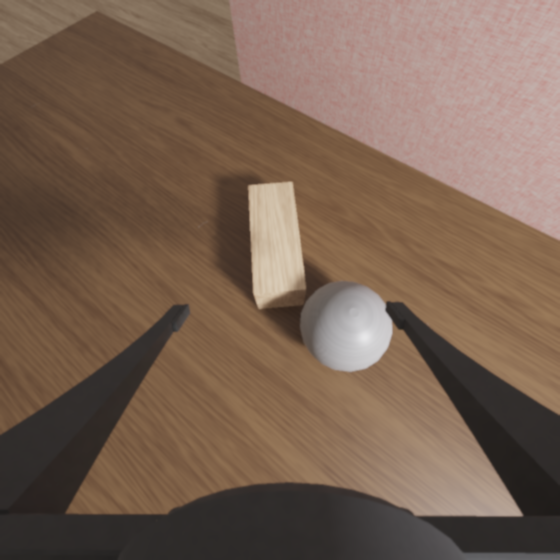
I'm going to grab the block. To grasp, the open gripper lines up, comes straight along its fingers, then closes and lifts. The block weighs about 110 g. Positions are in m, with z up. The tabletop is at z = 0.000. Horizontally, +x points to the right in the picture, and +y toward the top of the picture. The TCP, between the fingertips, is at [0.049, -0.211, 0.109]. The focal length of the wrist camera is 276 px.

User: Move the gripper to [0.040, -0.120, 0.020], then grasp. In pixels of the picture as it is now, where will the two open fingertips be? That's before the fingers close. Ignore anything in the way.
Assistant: [224, 244] and [331, 242]

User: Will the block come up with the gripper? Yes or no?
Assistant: Yes

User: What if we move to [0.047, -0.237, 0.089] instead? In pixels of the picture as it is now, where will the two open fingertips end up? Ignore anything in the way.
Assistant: [193, 363] and [377, 362]

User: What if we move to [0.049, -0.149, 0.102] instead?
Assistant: [206, 218] and [366, 215]

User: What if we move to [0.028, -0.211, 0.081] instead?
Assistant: [171, 322] and [335, 320]

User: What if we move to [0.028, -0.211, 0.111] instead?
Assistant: [149, 308] and [344, 305]

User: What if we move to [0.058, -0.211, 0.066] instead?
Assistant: [225, 327] and [378, 325]

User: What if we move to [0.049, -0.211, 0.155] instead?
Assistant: [149, 271] and [425, 267]
